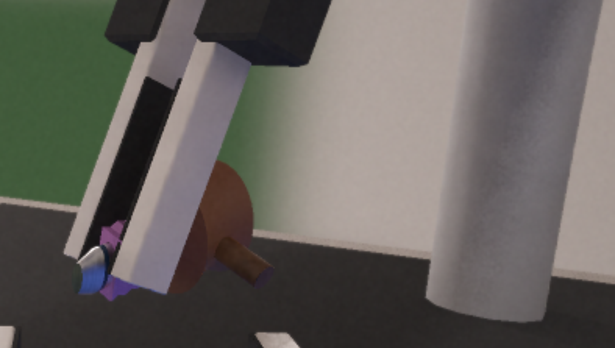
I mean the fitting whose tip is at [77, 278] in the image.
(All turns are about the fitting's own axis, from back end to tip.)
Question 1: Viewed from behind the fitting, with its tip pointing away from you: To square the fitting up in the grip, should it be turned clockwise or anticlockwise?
clockwise

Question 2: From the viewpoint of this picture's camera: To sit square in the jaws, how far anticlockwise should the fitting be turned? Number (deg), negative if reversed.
22

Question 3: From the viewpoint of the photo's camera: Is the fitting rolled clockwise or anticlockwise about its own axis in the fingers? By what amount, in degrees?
22 degrees clockwise

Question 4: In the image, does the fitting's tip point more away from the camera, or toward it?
toward
